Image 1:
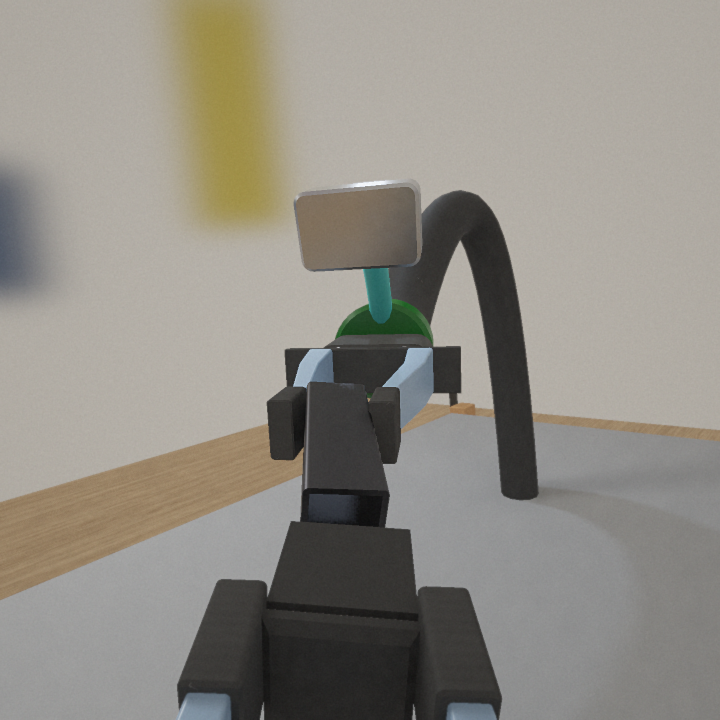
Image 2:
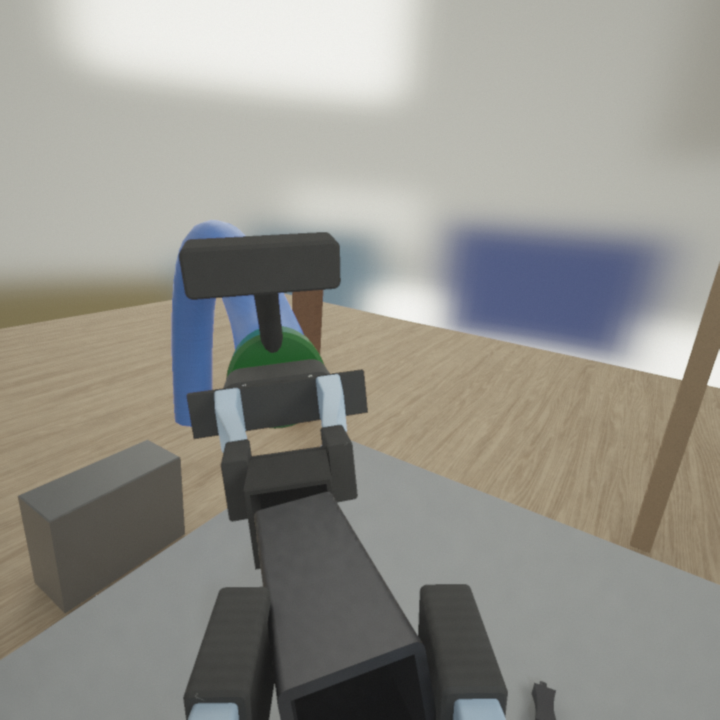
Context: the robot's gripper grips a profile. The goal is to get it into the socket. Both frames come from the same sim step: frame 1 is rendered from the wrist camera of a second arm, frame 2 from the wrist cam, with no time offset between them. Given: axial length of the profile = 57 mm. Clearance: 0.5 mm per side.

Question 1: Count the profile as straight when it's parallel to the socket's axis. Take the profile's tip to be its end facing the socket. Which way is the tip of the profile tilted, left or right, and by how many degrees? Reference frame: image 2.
Left, 7.3 degrees
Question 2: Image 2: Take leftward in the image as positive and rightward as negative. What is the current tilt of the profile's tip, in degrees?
7.3°
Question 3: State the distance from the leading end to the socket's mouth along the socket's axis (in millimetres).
12.2 mm
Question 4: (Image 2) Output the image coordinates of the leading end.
(300, 538)
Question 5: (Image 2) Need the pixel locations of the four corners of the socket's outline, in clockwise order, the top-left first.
(249, 495), (326, 483), (334, 552), (260, 564)
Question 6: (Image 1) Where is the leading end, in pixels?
(343, 524)
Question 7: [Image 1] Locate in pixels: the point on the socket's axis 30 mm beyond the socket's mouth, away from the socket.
(355, 493)
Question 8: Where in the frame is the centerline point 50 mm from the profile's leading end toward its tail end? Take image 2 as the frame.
(351, 694)
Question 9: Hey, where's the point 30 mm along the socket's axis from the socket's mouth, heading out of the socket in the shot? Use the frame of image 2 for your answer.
(294, 600)
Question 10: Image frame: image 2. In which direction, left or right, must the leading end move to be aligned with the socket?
left
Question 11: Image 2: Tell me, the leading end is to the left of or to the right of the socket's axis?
right
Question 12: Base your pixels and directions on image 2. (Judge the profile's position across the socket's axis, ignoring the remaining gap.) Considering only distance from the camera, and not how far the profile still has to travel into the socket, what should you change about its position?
Move it farther from the camera
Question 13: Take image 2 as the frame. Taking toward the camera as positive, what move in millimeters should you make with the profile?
-3.1 mm
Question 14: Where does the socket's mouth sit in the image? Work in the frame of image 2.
(293, 524)
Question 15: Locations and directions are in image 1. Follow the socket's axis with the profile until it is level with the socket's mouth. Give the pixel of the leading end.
(338, 561)
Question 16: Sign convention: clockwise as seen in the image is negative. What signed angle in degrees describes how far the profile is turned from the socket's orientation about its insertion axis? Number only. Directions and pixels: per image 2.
3.5
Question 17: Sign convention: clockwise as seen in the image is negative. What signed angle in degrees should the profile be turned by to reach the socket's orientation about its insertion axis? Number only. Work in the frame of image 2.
-3.5
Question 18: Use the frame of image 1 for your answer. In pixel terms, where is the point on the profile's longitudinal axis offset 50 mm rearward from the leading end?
(335, 418)
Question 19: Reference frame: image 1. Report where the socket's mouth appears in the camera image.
(348, 573)
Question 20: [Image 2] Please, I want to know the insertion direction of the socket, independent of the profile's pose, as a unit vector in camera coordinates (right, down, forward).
[-0.12, -0.16, 0.98]
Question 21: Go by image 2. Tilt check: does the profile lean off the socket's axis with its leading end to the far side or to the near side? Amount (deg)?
far side, 6.3°
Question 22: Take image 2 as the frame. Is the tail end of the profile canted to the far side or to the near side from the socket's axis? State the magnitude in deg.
near side, 6.3°
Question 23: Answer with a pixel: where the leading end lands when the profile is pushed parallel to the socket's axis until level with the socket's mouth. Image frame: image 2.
(299, 513)
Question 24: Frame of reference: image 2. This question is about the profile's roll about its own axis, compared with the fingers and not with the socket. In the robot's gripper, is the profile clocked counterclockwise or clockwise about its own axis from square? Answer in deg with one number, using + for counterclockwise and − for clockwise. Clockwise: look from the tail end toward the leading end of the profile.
+9.8
